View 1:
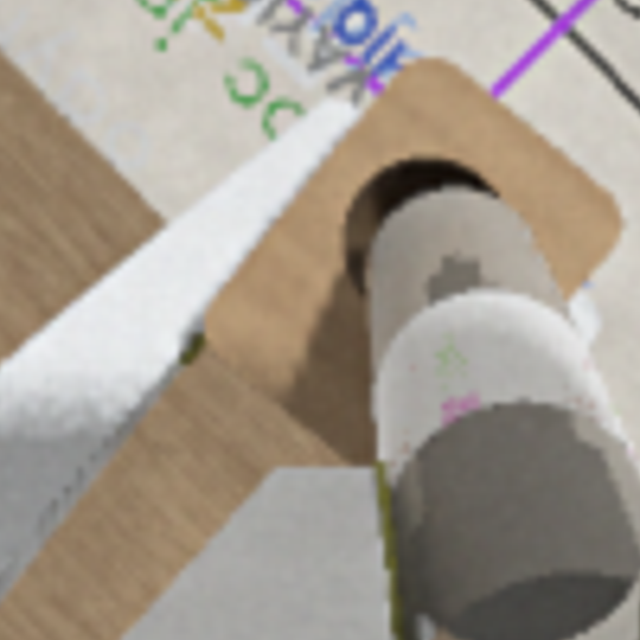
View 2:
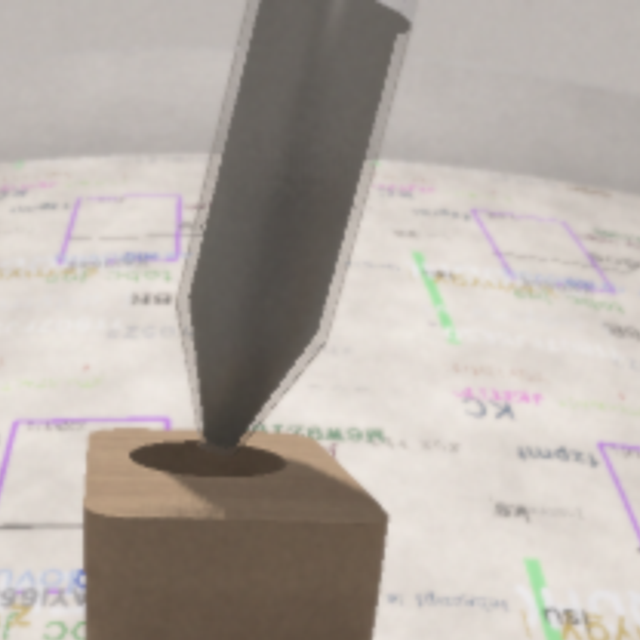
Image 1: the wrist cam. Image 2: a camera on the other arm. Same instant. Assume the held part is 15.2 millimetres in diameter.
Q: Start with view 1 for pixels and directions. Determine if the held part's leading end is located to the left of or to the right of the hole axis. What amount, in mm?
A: Right, 1.7 mm
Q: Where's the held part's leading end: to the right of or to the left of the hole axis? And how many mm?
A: Right, 1.7 mm
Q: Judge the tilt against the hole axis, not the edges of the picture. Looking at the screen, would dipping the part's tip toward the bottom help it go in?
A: Yes
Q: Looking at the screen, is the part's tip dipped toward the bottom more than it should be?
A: No
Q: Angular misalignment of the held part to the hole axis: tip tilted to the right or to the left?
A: Left
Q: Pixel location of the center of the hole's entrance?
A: (427, 242)
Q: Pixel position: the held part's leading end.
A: (445, 239)
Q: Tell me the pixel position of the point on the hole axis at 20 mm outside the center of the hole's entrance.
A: (413, 256)
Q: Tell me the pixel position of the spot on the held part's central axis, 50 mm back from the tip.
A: (490, 414)
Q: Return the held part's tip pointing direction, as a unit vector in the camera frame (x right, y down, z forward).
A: [0.00, -0.40, 0.91]
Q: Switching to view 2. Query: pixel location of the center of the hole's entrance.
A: (208, 457)
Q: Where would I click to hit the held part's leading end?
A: (217, 449)
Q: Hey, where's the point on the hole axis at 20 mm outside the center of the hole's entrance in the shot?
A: (214, 259)
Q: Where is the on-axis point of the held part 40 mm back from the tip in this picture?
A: (315, 68)
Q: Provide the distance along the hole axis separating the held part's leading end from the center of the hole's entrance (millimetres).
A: 0.5 mm
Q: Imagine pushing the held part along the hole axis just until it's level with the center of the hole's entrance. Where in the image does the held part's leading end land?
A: (217, 454)
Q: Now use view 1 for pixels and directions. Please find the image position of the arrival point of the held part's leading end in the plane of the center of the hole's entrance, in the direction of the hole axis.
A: (445, 238)
